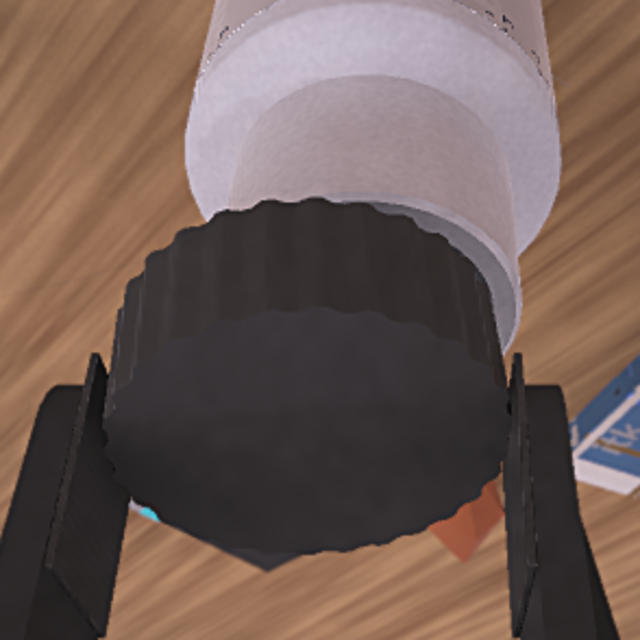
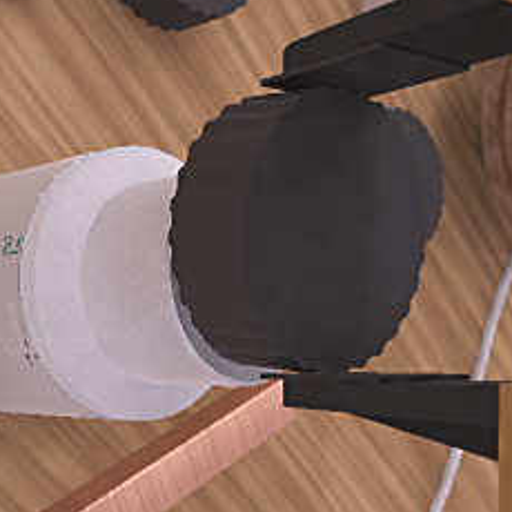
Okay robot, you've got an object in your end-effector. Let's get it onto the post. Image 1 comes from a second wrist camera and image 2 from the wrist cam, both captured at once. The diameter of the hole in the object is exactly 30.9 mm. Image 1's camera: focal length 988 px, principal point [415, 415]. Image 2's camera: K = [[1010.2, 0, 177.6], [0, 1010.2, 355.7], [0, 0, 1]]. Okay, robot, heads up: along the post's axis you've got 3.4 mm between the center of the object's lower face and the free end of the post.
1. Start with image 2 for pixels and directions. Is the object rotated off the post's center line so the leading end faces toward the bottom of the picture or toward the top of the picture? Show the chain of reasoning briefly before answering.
Leading end at [268, 232]
10 mm back along its center line: [328, 233]
If it were straight, that would be at [328, 225]
The difference has a component of 7.6 px toward the bottom of the picture
At about 8.17 px/mm, that's 7.6 / 8.17 = 0.9 mm
Its back end leans asin(0.9 / 10) = 5° that way, so its leading end points toward the top of the picture
Answer: up
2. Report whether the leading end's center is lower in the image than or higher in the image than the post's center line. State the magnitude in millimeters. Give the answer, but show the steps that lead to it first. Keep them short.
Leading end at [268, 232], post at [250, 275]
Gap along the axis ≈ 3.4 mm
Pushed straight on, it lands at [249, 235]
Its miss has a component of 39.9 px toward the top of the picture
Scale that way ≈ 7.55 px/mm
Offset = 39.9 / 7.55 = 5.3 mm
Answer: 5.3 mm higher
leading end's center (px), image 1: [309, 345]
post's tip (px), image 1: [367, 317]
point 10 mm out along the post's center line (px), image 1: [364, 398]
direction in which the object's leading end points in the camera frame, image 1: [-0.09, -0.78, 0.62]
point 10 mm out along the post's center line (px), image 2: [307, 270]
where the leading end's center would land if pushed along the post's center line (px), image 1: [312, 318]
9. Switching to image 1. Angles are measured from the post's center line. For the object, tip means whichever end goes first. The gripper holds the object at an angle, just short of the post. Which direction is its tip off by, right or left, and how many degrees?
Left, 5 degrees
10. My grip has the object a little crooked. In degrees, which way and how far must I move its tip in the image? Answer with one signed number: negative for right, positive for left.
-5°
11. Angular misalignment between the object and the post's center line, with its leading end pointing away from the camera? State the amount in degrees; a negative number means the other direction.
1
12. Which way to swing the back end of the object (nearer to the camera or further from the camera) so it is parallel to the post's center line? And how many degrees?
1° further
